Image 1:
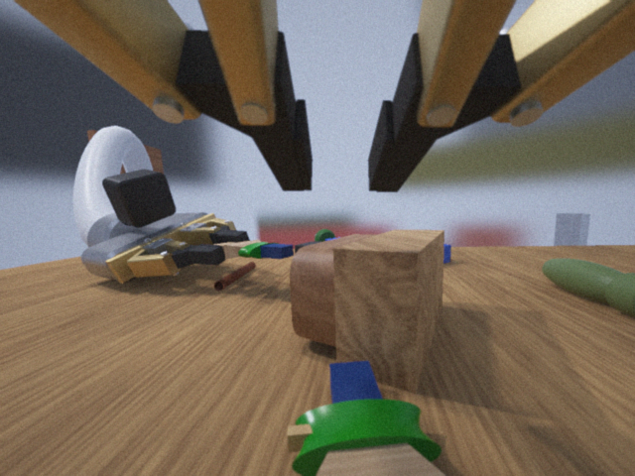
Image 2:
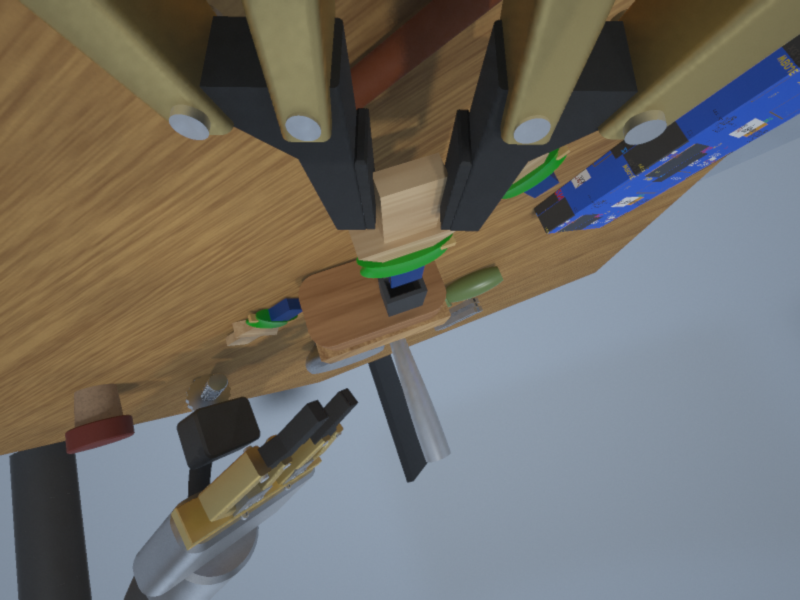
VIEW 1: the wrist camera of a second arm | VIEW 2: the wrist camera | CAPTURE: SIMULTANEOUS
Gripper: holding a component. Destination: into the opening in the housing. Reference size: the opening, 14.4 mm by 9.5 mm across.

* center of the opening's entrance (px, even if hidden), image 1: [304, 254]
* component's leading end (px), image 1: [287, 251]
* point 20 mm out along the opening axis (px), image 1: [280, 252]
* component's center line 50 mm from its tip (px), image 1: [236, 248]
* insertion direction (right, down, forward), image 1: [0.87, 0.04, -0.49]
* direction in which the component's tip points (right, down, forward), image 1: [0.87, 0.04, -0.49]
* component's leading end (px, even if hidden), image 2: [403, 274]
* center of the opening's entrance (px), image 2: [402, 282]
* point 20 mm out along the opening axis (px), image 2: [403, 267]
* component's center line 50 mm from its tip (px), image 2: [407, 213]
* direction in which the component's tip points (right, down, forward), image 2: [-0.01, 0.25, 0.97]
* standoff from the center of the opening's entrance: 13.4 mm
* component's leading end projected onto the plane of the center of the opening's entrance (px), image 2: [402, 284]
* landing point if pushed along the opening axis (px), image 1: [304, 253]

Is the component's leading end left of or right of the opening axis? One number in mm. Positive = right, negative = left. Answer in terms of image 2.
0.2

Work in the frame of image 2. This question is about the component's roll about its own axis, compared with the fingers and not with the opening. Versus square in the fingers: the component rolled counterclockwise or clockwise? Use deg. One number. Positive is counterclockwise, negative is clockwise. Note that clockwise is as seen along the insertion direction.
20

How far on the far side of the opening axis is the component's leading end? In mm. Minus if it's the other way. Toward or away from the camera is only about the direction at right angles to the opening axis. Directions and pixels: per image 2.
-0.6
